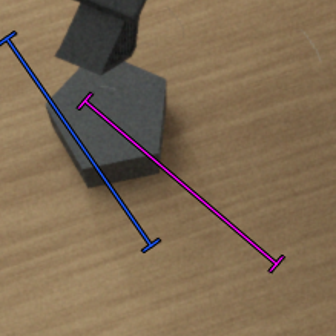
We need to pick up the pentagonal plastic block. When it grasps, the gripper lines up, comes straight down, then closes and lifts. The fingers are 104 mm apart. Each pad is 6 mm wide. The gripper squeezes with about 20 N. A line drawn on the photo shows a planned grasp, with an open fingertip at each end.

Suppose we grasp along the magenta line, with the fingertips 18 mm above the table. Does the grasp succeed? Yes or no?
No
